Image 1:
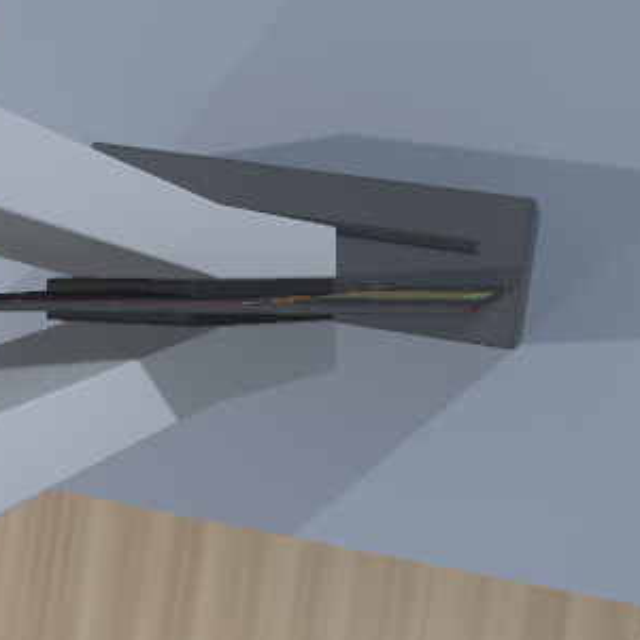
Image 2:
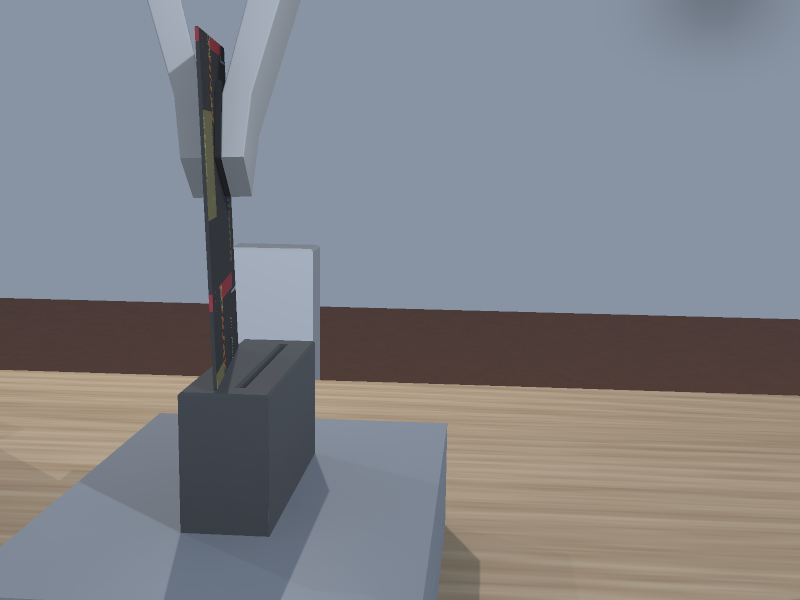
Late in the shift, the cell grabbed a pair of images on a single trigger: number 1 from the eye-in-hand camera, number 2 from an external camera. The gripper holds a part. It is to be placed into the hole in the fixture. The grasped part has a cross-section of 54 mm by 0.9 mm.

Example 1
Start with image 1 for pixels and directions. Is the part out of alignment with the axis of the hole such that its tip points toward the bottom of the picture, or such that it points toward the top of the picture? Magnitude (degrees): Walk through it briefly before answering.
Tip at [327, 286]
50 mm back along its center line: [253, 296]
If it were straight, that would be at [256, 280]
The difference has a component of 16.0 px toward the bottom of the picture
At about 8.67 px/mm, that's 16.0 / 8.67 = 1.8 mm
Its back end leans asin(1.8 / 50) = 2° that way, so its tip points toward the top of the picture
=> up, 2°

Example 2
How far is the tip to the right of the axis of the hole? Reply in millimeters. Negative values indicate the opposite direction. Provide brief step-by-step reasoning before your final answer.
Tip at [327, 286], hole at [294, 224]
Gap along the axis ≈ 0.3 mm
Pushed straight in, it lands at [328, 286]
Its miss has a component of 33.4 px to the right
Scale that way ≈ 6.55 px/mm
Offset = 33.4 / 6.55 = 5.1 mm
=> 5.1

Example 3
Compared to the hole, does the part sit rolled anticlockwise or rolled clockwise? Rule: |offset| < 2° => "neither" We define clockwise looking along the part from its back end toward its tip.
anticlockwise

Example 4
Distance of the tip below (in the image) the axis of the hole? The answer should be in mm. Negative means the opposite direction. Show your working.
Tip at [327, 286], hole at [294, 224]
Gap along the axis ≈ 0.3 mm
Pushed straight in, it lands at [328, 286]
Its miss has a component of 62.7 px toward the bottom of the picture
Scale that way ≈ 6.63 px/mm
Offset = 62.7 / 6.63 = 9.5 mm
=> 9.5

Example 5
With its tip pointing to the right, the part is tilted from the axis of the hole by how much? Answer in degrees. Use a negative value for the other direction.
0
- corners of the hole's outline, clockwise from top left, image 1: [131, 197], [470, 244], [468, 253], [129, 206]
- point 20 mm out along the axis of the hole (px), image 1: [267, 216]
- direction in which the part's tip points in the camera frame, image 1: [0.25, 0.00, 0.97]
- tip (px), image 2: [227, 366]
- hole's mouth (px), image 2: [263, 363]
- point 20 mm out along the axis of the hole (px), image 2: [263, 291]
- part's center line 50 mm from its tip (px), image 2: [217, 179]
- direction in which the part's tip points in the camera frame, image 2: [0.02, 0.99, 0.15]
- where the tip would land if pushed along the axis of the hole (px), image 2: [227, 367]

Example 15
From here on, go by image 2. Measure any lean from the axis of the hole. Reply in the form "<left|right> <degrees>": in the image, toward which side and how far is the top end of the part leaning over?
left 2

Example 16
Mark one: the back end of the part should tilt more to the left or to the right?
right
